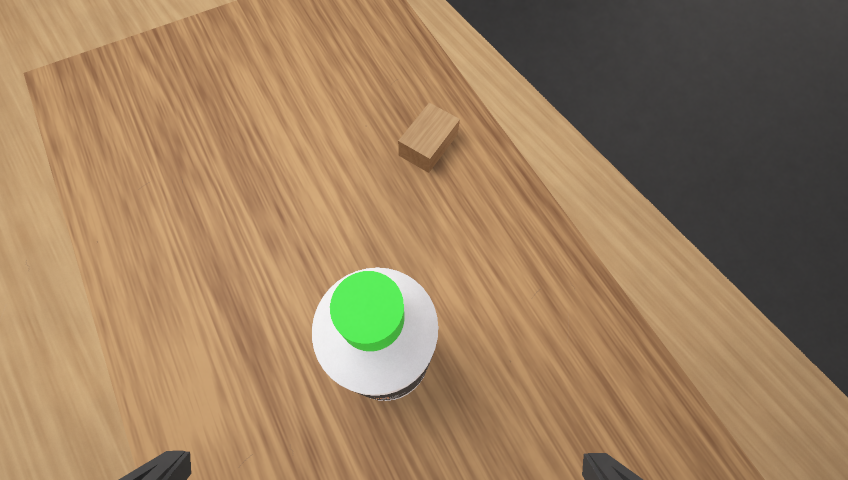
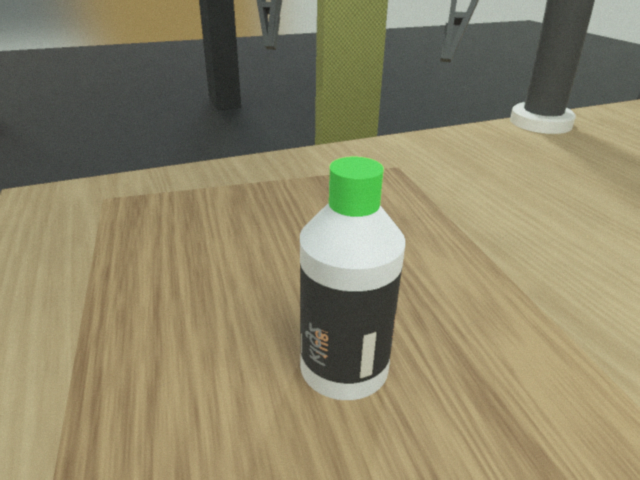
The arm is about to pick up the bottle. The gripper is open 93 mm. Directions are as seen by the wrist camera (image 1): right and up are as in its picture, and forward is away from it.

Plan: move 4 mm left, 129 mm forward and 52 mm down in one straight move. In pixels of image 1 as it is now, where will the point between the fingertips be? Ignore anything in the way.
(400, 435)

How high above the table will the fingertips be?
51 mm

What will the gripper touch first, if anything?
Nothing
